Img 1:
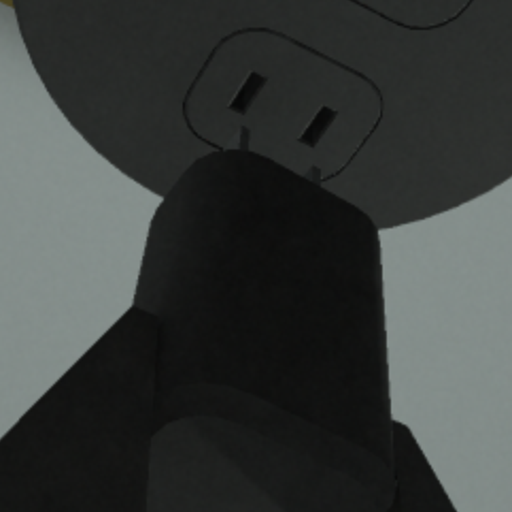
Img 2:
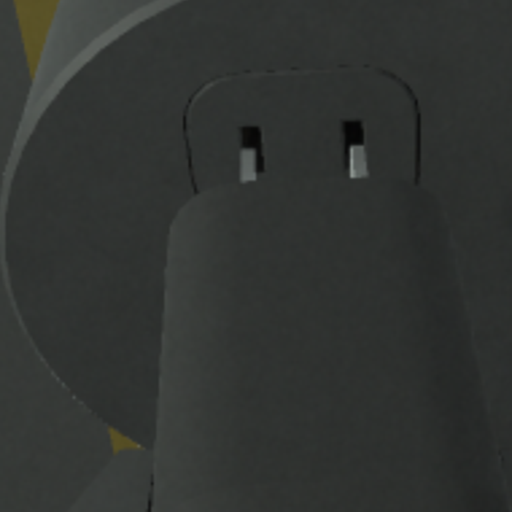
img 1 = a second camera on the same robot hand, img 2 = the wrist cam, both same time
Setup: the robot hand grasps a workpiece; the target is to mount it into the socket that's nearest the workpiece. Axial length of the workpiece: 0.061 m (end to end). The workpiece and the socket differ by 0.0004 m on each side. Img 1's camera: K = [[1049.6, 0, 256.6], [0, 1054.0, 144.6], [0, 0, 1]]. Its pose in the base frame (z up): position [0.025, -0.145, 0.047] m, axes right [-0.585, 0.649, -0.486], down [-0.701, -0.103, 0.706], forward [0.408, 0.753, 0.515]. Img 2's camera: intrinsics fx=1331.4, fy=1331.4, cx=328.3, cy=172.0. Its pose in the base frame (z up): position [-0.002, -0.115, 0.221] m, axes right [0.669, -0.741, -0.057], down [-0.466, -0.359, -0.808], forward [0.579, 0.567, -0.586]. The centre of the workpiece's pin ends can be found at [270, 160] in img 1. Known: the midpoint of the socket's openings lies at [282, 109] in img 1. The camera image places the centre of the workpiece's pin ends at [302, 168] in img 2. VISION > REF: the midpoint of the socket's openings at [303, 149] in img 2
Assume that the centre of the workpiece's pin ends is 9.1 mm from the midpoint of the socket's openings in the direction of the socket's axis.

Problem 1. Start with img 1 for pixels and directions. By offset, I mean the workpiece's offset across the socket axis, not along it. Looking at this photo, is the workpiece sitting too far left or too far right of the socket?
It's sitting too far left.
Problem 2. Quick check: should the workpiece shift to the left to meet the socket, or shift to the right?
It should shift to the right.
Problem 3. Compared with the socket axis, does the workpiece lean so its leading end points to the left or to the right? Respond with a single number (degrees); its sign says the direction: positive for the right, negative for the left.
2
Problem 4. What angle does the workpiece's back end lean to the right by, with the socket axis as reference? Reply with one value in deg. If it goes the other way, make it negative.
-2
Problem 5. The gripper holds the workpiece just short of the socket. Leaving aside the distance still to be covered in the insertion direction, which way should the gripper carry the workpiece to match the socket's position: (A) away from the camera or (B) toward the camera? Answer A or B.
B
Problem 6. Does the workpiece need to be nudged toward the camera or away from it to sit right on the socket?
Toward it
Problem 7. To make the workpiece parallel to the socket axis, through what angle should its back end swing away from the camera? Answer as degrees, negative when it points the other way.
1
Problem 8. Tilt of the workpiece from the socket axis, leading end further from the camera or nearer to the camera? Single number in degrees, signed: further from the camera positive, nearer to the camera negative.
1
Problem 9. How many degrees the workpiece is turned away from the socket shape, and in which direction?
3° clockwise
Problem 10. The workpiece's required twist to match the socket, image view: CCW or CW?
CCW
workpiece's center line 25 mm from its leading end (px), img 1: [262, 270]
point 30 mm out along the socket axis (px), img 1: [284, 235]
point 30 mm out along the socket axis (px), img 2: [303, 309]
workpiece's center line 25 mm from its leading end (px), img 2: [313, 308]
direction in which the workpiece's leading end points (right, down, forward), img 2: [-0.06, -0.58, 0.81]
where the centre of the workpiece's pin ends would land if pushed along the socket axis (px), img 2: [302, 125]
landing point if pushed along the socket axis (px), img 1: [270, 126]
